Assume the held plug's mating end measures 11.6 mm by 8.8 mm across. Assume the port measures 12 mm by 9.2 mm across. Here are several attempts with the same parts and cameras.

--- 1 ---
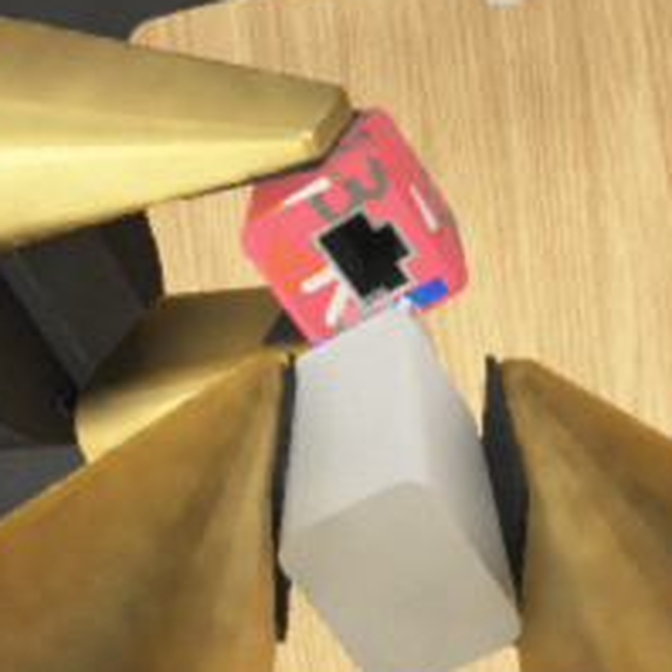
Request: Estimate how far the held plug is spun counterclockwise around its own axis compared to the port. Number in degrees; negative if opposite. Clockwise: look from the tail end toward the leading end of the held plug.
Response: -2

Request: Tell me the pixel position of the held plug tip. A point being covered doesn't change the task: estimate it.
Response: (383, 336)

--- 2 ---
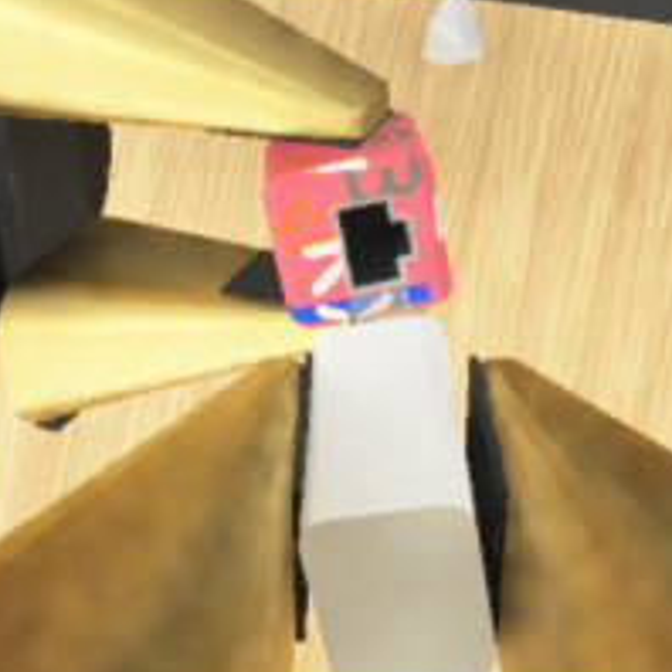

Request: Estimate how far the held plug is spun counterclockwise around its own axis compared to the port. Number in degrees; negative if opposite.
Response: -1

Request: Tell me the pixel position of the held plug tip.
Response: (385, 331)
